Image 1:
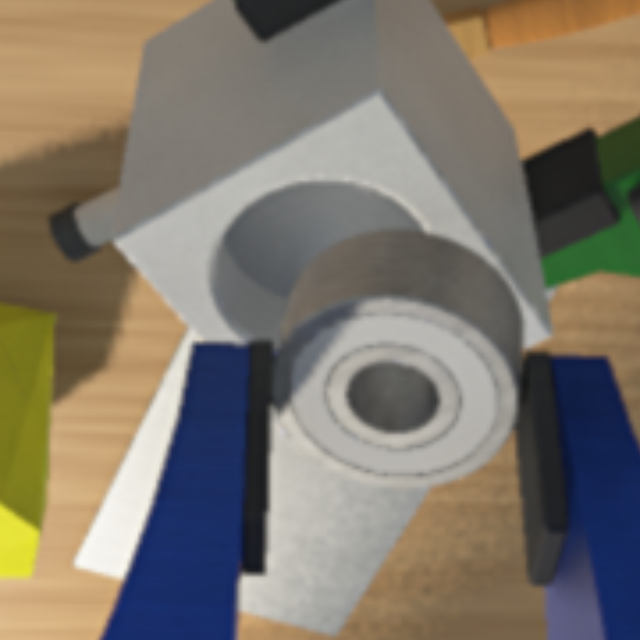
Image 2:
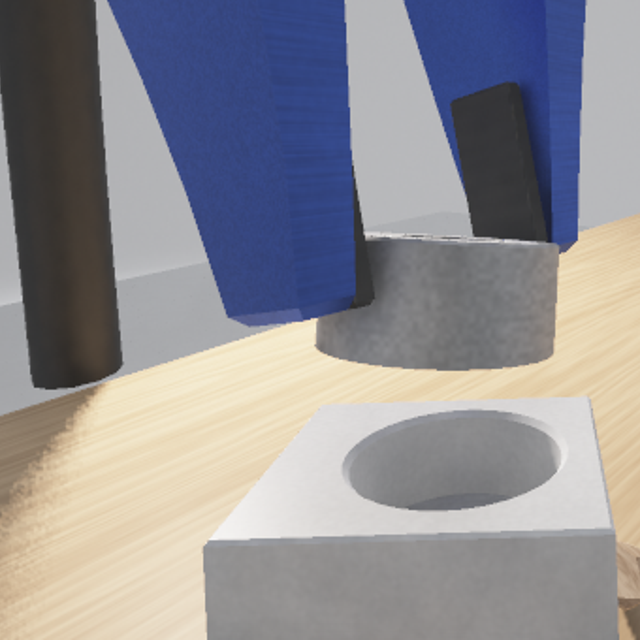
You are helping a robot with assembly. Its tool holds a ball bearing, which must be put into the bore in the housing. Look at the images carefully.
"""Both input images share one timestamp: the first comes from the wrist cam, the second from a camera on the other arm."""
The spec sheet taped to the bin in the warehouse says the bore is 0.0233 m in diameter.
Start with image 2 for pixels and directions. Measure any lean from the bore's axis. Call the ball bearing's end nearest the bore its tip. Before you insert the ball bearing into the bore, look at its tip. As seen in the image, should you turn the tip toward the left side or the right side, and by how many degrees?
The right side, 6 degrees

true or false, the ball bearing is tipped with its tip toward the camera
true

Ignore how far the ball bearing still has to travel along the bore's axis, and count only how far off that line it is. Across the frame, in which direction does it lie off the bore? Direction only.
left

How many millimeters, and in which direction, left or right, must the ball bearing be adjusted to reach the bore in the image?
1.6 mm, right

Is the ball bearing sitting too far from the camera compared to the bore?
No
